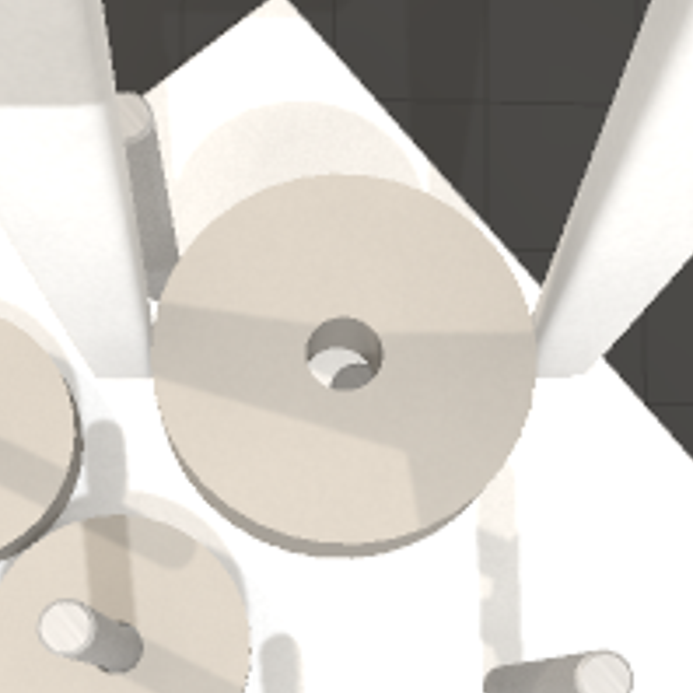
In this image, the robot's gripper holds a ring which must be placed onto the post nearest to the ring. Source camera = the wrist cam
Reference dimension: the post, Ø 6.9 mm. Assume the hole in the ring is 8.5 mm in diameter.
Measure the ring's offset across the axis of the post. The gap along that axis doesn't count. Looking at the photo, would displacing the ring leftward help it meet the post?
No

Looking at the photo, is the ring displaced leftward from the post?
Yes
